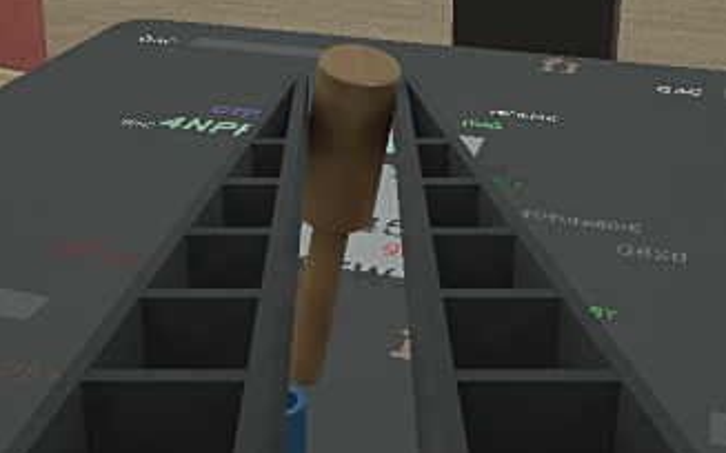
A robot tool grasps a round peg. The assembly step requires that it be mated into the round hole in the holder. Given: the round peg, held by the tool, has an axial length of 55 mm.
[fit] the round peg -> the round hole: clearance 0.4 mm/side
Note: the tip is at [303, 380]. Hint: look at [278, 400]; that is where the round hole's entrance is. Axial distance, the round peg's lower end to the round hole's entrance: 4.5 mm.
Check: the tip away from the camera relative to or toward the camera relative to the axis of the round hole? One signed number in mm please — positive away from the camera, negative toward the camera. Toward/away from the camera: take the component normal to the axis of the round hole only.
-1.7
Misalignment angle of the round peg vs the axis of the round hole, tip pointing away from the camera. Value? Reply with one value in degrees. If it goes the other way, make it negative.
+10
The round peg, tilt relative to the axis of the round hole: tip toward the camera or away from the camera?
away
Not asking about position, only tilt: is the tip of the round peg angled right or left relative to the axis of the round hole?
left
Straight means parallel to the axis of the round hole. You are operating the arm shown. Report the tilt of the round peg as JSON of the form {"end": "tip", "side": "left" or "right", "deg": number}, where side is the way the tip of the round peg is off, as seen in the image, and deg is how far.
{"end": "tip", "side": "left", "deg": 8}
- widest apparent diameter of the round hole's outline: 39 px
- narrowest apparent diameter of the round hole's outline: 22 px
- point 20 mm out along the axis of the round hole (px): [275, 285]
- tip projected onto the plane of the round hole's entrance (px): [303, 405]
